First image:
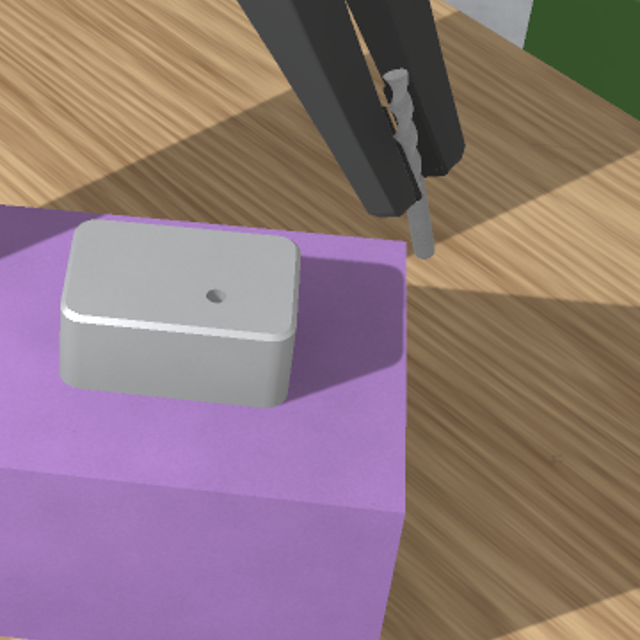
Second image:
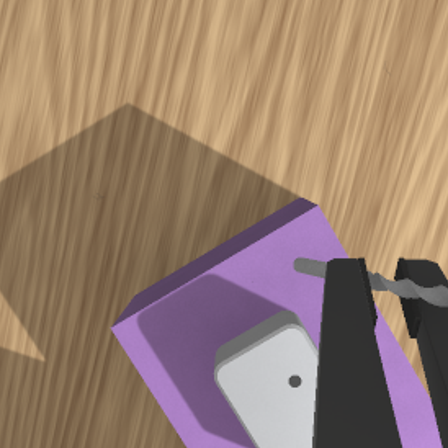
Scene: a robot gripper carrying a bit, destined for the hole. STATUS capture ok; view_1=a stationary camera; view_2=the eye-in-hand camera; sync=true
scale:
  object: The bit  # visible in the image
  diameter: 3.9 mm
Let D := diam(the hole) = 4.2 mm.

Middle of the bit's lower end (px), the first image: (424, 250)
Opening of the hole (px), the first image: (216, 296)
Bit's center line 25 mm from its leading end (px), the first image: (414, 188)
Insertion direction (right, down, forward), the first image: [0.04, 0.73, 0.69]
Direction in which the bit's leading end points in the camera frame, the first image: [0.29, 0.42, 0.86]
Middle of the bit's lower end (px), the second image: (299, 264)
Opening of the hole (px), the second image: (295, 381)
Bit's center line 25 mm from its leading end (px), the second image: (357, 277)
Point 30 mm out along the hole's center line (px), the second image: (305, 417)
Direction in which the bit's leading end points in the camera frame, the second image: [-0.42, -0.10, 0.90]
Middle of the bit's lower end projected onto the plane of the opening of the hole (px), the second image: (287, 247)
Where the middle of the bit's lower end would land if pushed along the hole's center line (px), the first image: (399, 380)

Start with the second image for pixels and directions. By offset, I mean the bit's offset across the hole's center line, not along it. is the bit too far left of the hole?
yes

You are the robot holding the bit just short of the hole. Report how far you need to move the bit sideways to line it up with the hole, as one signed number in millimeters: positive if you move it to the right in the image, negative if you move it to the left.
+3 mm

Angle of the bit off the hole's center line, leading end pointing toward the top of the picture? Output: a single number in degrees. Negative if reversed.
-1

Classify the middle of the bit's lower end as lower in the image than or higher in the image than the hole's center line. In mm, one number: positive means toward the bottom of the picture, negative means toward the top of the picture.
-42

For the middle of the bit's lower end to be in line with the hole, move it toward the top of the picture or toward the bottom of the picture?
Down

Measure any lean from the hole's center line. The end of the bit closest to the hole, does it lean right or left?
It leans left.

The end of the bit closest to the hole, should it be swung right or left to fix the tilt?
It should be swung right.

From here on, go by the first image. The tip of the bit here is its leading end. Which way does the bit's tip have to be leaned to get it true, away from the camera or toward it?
Toward
